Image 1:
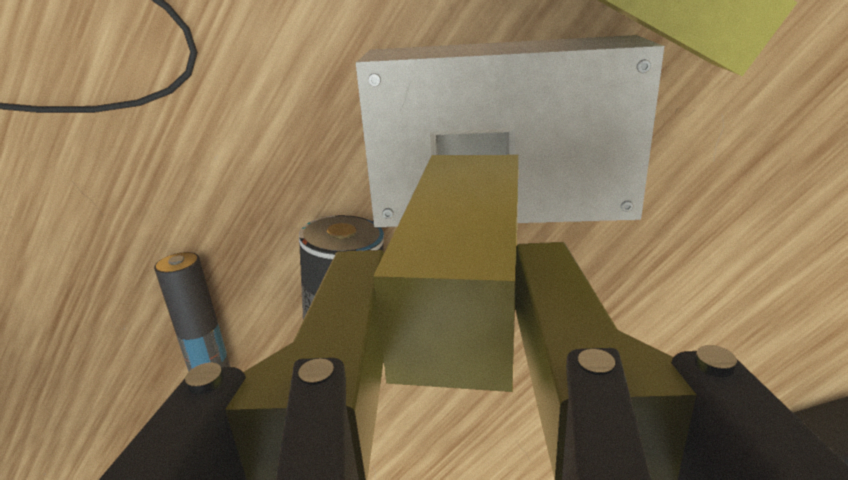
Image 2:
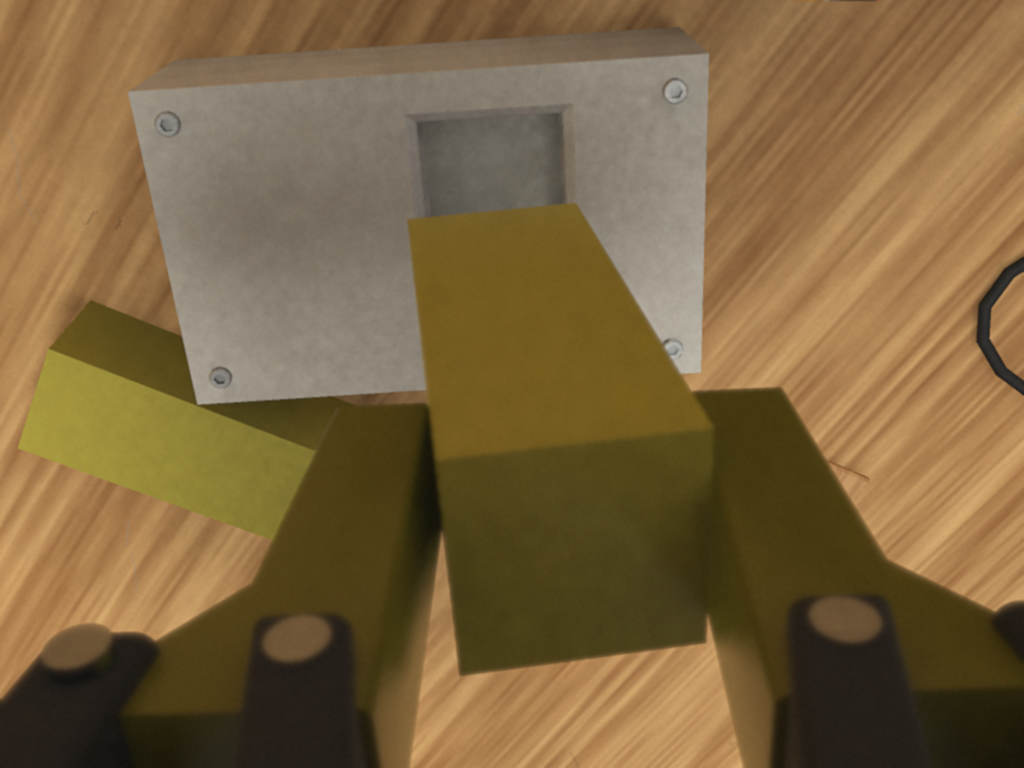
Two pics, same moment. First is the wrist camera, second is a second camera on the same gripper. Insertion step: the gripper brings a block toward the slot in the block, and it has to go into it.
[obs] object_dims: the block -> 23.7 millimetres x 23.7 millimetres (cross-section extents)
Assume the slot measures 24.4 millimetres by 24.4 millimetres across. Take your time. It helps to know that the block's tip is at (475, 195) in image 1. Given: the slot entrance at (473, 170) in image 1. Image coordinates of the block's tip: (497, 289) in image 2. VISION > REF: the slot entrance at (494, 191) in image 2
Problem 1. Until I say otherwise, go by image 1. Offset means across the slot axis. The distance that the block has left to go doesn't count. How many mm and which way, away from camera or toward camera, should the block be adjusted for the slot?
5 mm away from the camera.

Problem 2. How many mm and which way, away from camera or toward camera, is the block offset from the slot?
5 mm toward the camera.

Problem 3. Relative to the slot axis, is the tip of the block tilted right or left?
right
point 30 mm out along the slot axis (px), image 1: (475, 205)
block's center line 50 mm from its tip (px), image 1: (455, 290)
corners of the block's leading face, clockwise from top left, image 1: (431, 155), (518, 154), (517, 233), (435, 232)
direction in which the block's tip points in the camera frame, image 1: [0.16, -0.46, 0.88]
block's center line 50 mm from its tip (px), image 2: (553, 470)
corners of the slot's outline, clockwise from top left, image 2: (415, 124), (563, 115), (568, 254), (429, 263)
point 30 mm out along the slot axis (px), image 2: (496, 251)
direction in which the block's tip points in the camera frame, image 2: [-0.13, -0.45, 0.89]
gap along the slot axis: 34 mm
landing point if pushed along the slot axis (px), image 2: (495, 217)
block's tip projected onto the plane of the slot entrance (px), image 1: (473, 157)

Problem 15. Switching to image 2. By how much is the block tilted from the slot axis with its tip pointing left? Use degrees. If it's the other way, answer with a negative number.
+6

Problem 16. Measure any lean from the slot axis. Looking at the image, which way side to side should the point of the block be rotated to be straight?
Right

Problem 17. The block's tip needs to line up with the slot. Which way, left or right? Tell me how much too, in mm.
0 mm
